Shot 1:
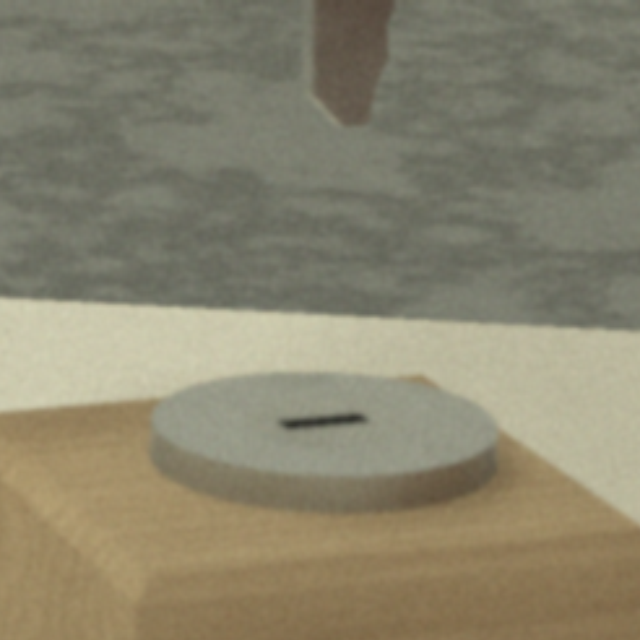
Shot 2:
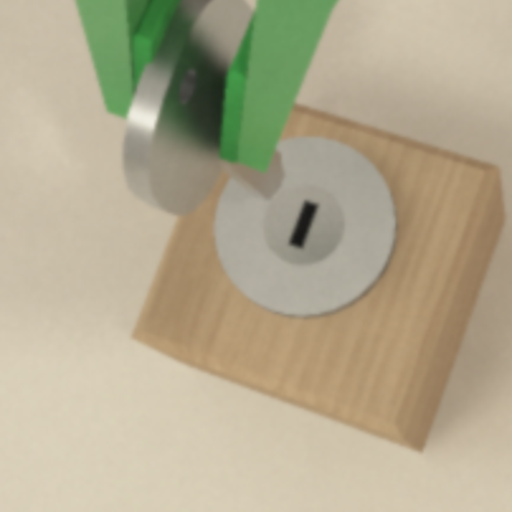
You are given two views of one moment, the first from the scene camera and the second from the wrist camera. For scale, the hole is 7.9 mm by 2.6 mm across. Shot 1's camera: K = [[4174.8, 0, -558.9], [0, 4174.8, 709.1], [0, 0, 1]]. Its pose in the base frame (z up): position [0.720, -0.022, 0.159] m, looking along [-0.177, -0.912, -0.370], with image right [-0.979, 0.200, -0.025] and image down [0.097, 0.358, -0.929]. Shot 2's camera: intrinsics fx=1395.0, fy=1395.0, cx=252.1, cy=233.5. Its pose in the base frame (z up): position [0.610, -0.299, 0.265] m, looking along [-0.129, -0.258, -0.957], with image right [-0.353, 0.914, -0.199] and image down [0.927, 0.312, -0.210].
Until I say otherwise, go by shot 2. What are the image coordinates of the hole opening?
(303,224)

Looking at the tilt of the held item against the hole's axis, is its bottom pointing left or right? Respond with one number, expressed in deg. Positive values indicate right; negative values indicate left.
+3

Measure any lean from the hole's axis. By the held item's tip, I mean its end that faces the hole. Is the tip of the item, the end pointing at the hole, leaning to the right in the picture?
Yes

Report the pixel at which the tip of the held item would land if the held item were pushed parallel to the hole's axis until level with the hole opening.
(305,219)

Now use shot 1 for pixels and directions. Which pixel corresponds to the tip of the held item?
(350,123)

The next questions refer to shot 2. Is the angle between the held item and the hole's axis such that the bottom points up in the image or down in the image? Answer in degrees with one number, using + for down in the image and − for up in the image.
-1

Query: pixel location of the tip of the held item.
(275,178)

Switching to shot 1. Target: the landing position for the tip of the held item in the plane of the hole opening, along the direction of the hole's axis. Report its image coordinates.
(334,420)

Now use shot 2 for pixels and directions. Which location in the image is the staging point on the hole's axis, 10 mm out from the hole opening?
(293,210)

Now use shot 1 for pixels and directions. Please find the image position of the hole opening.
(323,421)

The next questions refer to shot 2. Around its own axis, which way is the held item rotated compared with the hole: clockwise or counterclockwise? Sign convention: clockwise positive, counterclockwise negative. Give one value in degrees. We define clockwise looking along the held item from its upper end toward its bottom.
+1

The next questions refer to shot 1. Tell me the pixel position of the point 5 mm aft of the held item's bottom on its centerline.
(351,65)

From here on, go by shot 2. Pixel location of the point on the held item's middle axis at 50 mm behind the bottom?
(169,76)

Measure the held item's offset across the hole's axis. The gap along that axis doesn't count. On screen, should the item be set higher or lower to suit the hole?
lower

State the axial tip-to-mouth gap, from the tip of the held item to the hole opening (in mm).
26.8 mm

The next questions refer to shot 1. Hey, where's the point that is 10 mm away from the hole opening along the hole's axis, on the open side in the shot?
(329,312)
